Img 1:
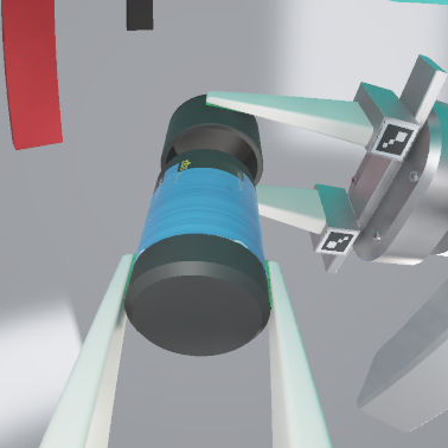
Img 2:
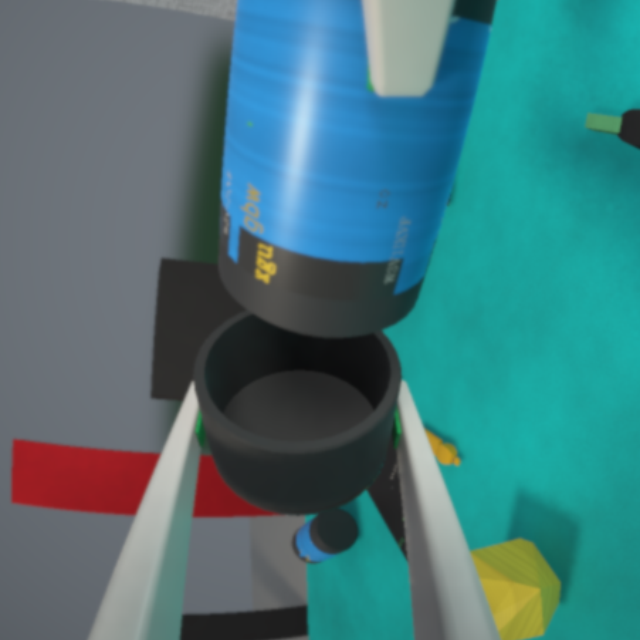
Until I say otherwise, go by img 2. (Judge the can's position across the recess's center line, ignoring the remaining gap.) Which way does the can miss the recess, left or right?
right

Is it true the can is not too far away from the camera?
No

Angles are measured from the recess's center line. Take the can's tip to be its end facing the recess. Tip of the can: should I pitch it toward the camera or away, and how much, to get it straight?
Away, 1.5°

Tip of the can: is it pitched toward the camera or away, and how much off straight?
Toward, 1.5°

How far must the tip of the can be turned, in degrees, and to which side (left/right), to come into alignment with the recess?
7.6 degrees, right

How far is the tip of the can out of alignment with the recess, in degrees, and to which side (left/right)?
7.6 degrees, left

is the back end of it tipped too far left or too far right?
right
